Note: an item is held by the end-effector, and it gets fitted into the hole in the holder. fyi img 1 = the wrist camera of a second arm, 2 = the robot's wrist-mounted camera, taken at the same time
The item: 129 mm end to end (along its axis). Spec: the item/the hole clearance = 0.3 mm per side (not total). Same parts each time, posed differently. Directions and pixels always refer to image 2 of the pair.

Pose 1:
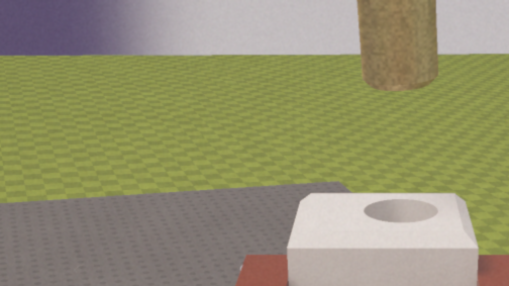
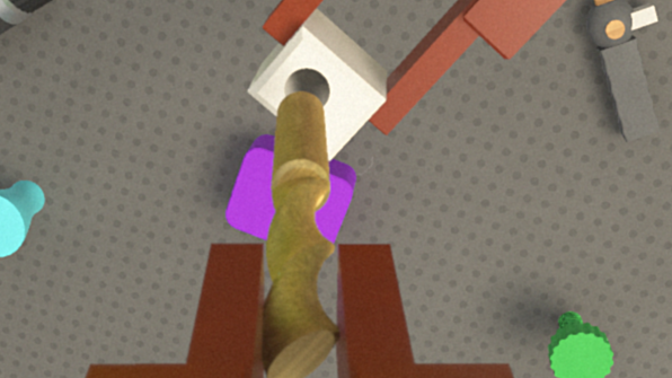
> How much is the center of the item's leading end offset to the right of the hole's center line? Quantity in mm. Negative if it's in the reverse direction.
0

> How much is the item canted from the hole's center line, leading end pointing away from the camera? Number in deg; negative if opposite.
1

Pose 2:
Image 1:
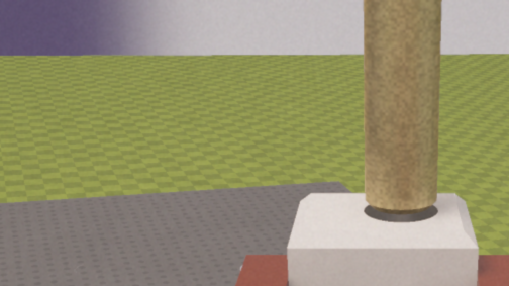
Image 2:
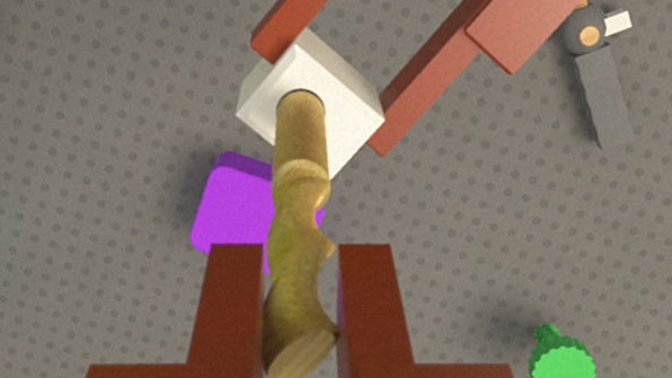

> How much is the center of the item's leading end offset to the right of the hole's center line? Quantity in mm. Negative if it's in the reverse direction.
0

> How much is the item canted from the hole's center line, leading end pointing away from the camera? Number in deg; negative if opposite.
0

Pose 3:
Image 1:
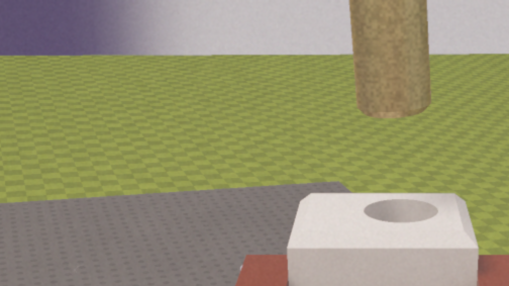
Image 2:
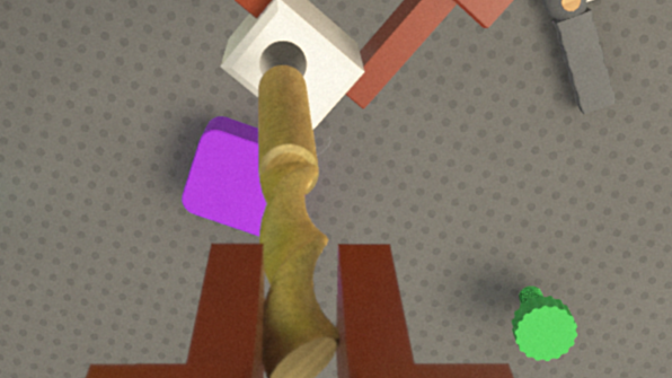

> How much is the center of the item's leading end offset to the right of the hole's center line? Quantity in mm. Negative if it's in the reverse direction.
0

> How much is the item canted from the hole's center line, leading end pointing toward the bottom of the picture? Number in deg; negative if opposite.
-3
